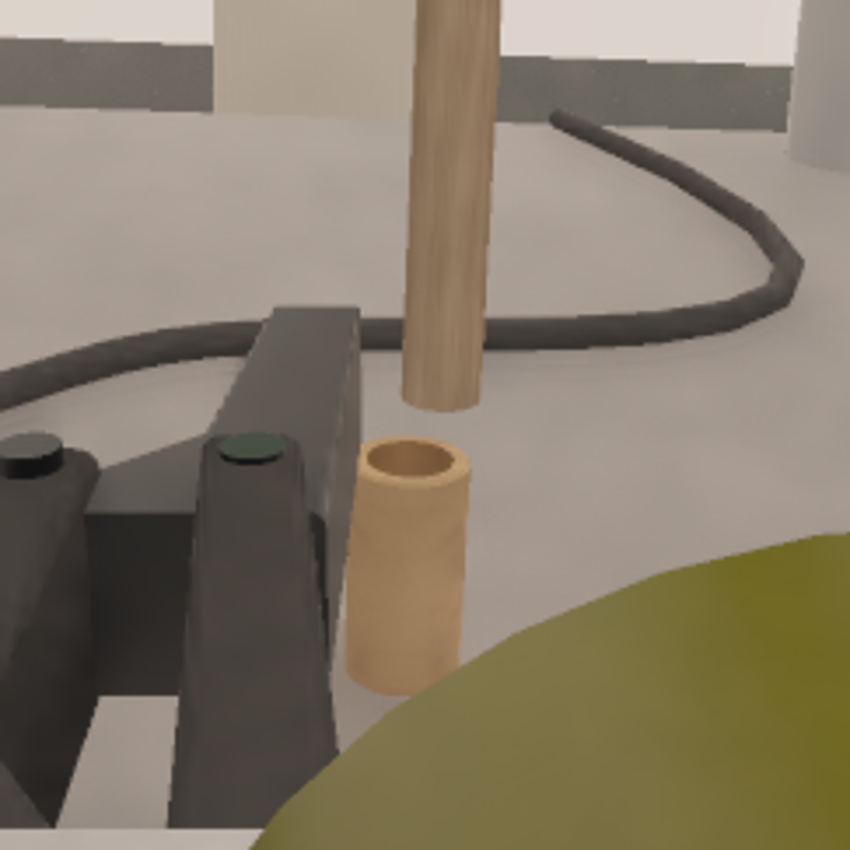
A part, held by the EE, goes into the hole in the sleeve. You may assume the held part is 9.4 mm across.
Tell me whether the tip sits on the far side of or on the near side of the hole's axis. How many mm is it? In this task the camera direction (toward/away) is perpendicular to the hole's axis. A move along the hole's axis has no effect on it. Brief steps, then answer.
Tip at (440, 396), hole at (410, 458)
Gap along the axis ≈ 10.2 mm
Pushed straight in, it lands at (436, 475)
Its miss has a component of 15.8 px to the near side
Scale that way ≈ 3.47 px/mm
Offset = 15.8 / 3.47 = 4.6 mm
Answer: Near side, 4.6 mm
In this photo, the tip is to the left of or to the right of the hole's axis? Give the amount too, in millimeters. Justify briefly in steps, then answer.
Tip at (440, 396), hole at (410, 458)
Gap along the axis ≈ 10.2 mm
Pushed straight in, it lands at (436, 475)
Its miss has a component of 27.3 px right
Scale that way ≈ 8.25 px/mm
Offset = 27.3 / 8.25 = 3.3 mm
Answer: Right, 3.3 mm
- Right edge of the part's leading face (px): (480, 398)
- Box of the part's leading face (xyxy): [400, 382, 480, 412]
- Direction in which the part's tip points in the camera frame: [-0.04, 0.95, 0.30]
